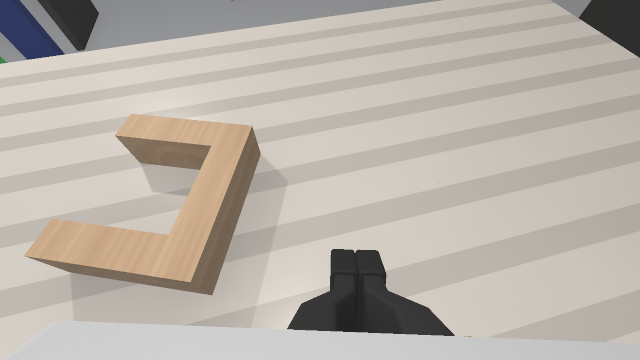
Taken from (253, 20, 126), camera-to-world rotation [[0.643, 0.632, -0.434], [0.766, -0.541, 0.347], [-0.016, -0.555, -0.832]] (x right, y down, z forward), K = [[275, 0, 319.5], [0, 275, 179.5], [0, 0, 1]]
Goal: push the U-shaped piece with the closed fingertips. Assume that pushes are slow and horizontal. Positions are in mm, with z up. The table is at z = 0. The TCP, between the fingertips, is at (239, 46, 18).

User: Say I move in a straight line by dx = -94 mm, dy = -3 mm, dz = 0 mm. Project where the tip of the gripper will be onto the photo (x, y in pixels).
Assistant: (223, 141)

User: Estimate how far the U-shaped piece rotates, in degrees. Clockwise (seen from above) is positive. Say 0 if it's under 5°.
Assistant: -18
